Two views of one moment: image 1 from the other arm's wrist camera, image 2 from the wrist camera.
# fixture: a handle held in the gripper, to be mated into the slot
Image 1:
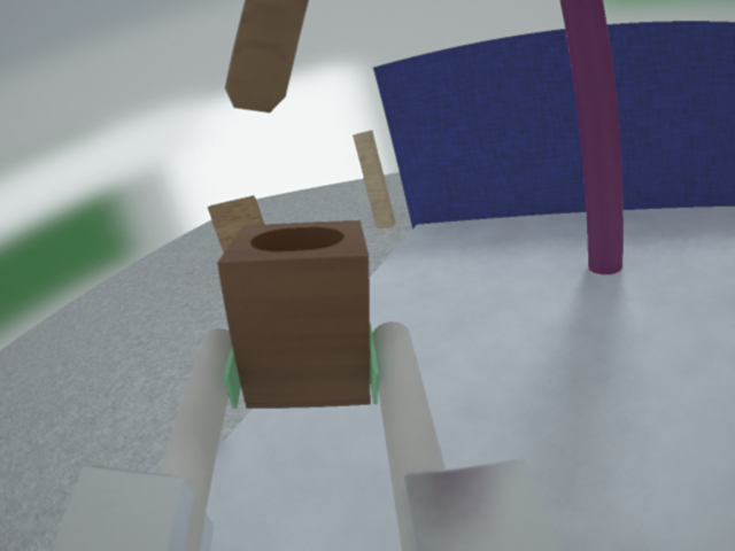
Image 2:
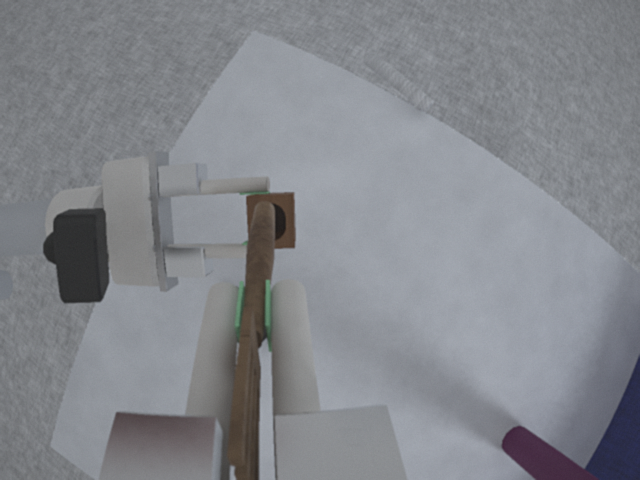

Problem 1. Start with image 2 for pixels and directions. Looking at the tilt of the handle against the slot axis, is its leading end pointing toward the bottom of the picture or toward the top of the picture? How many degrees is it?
Up, 13 degrees
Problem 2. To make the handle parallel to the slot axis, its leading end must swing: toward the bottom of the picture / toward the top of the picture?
Down
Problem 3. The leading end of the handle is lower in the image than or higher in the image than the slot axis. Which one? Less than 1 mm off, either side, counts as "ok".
Higher
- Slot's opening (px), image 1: x=296, y=238
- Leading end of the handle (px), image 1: x=251, y=111
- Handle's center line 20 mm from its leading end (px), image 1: x=271, y=21
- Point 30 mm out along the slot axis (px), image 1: x=289, y=102
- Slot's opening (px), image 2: x=270, y=222
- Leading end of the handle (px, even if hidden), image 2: x=265, y=212
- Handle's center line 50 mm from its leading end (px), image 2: x=260, y=258
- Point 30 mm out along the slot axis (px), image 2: x=264, y=229
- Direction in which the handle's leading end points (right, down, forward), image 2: [-0.11, -0.39, 0.92]
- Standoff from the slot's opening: 28.7 mm
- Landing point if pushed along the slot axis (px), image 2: x=270, y=207
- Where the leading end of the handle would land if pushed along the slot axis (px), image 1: x=261, y=239
